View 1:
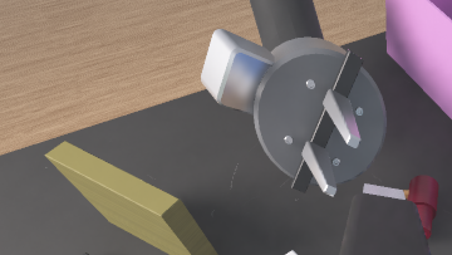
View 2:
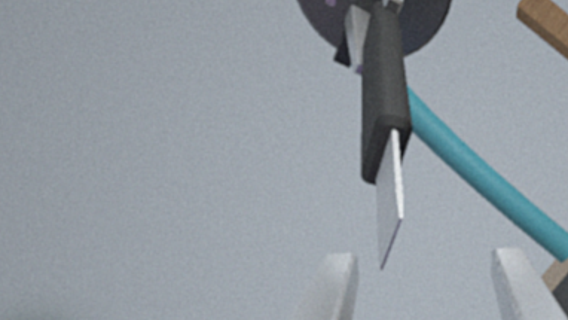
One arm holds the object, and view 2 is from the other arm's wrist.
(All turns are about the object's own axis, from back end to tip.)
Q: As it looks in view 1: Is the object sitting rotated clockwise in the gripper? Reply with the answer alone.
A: yes
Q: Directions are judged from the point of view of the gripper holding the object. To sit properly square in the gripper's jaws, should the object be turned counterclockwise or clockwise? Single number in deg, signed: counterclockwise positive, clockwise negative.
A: 10
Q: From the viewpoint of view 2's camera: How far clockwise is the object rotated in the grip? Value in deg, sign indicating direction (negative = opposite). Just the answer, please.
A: -10
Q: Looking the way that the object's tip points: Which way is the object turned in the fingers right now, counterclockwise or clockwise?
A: clockwise
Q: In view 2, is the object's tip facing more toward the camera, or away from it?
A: toward
